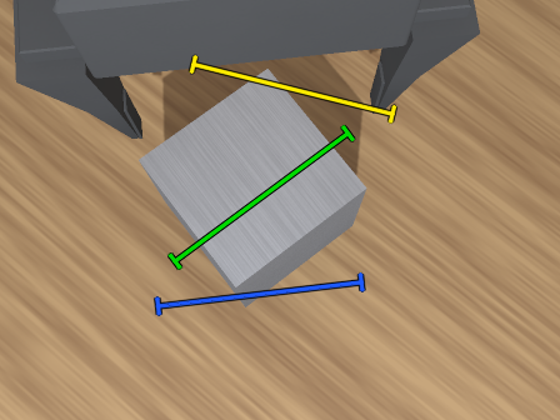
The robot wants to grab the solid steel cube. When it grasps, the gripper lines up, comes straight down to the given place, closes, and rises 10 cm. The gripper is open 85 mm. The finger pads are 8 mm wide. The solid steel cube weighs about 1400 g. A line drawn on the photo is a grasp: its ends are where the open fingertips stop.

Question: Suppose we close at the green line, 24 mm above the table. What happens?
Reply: It's held firmly, and lifts cleanly.
